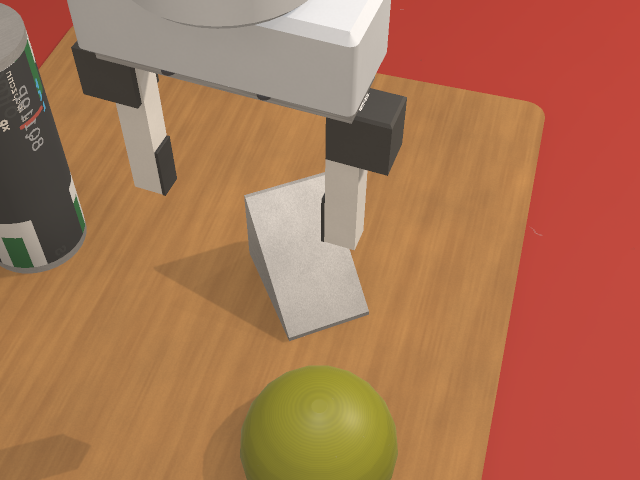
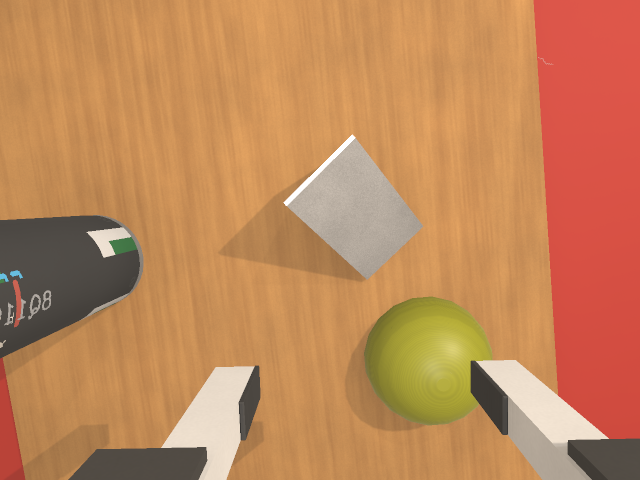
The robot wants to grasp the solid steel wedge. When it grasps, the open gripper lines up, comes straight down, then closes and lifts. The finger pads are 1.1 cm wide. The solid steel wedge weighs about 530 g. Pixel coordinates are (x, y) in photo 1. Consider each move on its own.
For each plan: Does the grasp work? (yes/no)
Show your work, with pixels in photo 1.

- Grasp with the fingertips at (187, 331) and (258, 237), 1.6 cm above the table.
Way in: a finger hits the solid steel wedge at (248, 194).
Answer: no

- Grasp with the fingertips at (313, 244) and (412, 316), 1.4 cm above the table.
Way in: a finger hits the solid steel wedge at (301, 189).
Answer: no
